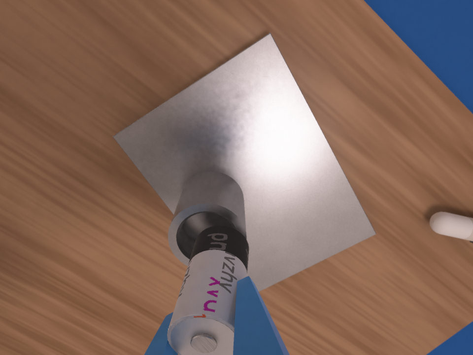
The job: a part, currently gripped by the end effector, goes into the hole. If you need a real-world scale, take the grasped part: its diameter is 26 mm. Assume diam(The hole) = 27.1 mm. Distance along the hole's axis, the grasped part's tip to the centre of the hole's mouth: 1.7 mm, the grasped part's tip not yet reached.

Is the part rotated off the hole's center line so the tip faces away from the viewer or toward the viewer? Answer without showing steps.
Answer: toward
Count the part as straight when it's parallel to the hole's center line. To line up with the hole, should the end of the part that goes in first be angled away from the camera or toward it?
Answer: away
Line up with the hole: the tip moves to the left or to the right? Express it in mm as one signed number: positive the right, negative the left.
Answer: -7
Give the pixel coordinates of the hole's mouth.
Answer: [207, 238]
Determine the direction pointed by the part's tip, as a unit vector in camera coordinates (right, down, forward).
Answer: [0.08, -0.45, 0.89]
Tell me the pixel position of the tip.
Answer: [222, 247]
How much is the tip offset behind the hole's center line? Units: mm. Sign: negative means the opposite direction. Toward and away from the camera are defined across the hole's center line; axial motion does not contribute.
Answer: 3
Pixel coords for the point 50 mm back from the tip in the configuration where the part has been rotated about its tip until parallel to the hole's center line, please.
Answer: [217, 332]
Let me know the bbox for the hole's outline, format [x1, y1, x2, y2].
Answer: [179, 213, 235, 262]
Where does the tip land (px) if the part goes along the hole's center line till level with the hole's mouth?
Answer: [222, 245]
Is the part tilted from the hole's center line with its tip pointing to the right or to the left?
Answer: right
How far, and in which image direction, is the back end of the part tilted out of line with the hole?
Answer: 4.7° to the left
